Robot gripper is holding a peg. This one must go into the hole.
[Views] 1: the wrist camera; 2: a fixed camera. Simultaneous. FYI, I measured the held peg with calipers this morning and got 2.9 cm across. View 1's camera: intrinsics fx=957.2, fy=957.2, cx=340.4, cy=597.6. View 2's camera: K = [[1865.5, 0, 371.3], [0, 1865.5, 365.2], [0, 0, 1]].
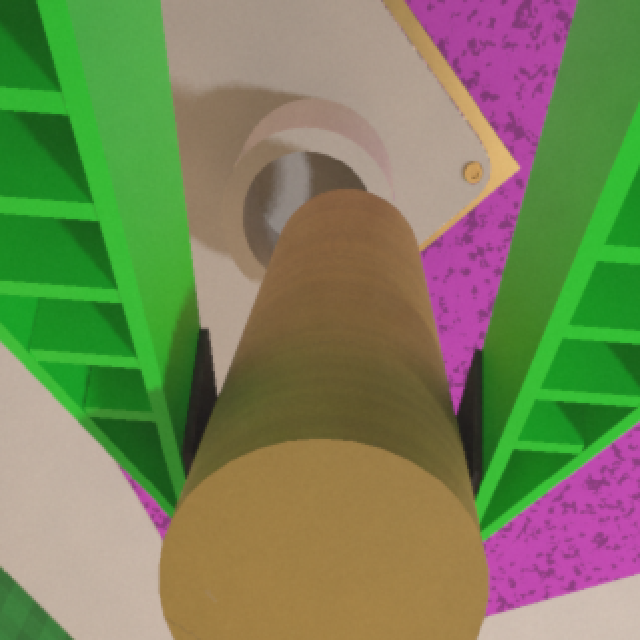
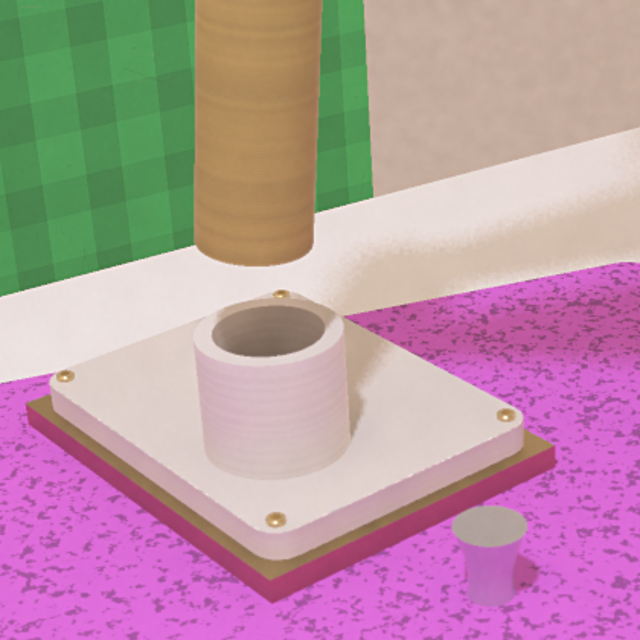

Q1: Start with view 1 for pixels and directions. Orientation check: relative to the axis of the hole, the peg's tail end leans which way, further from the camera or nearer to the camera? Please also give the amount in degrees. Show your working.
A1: If it were straight, the peg would be seen about 18° from end-on
It's seen about 13° from end-on
Its tail end leans 18 - 13 = 5° nearer to the camera, so its leading end points further from the camera
Final answer: nearer, 5°
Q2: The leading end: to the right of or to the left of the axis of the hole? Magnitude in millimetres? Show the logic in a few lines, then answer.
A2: Leading end at [347, 267], hole at [308, 221]
Gap along the axis ≈ 29.1 mm
Pushed straight in, it lands at [349, 224]
Its miss has a component of 41.5 px to the right
Scale that way ≈ 4.51 px/mm
Offset = 41.5 / 4.51 = 9.2 mm
Final answer: right, 9.2 mm
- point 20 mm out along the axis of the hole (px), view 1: [303, 249]
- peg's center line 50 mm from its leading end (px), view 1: [341, 342]
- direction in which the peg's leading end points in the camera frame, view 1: [0.02, -0.52, 0.85]
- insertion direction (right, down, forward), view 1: [0.02, -0.60, 0.80]
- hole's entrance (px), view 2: [268, 330]
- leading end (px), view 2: [254, 241]
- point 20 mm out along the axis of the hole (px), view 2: [262, 259]
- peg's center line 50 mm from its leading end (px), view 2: [257, 44]
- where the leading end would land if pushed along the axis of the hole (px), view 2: [262, 347]
